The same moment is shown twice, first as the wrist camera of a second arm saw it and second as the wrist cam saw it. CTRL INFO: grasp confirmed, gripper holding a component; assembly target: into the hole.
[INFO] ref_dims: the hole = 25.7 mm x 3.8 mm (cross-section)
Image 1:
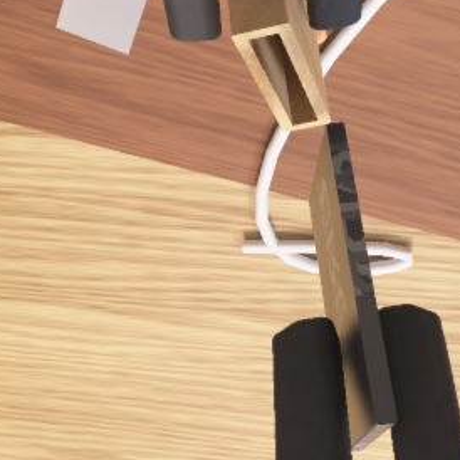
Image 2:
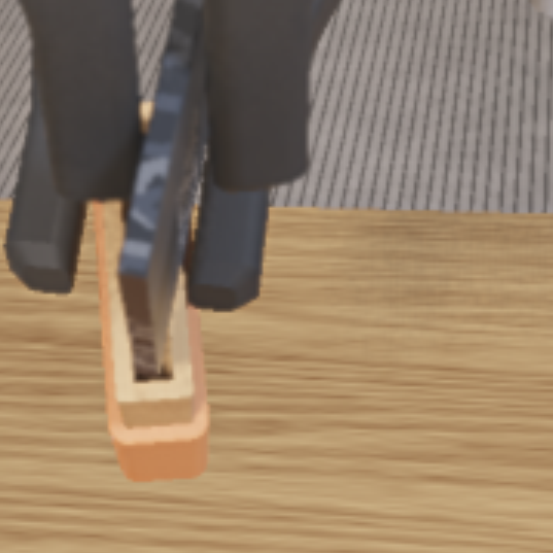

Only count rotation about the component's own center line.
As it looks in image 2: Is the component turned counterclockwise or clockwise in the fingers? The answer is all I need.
clockwise
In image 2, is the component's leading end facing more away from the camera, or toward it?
away
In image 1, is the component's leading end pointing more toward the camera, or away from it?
away
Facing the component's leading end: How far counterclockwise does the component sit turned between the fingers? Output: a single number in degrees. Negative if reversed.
+16
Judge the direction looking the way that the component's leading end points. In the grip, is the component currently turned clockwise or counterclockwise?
clockwise
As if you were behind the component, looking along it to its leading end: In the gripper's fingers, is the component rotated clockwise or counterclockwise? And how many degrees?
clockwise, 16 deg
